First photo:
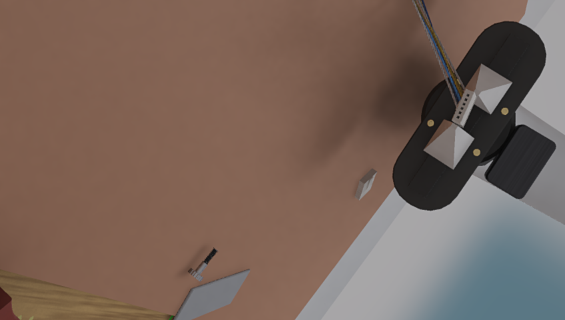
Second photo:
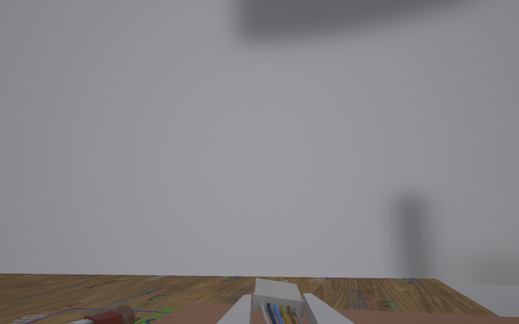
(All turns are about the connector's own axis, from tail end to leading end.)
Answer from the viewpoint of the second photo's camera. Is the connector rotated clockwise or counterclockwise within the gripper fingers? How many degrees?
Clockwise, 10°
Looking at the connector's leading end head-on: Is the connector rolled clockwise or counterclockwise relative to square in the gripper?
Counterclockwise
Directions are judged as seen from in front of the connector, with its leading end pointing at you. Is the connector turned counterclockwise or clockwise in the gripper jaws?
Counterclockwise
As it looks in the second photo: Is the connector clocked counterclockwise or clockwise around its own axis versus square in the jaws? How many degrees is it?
Clockwise, 10°
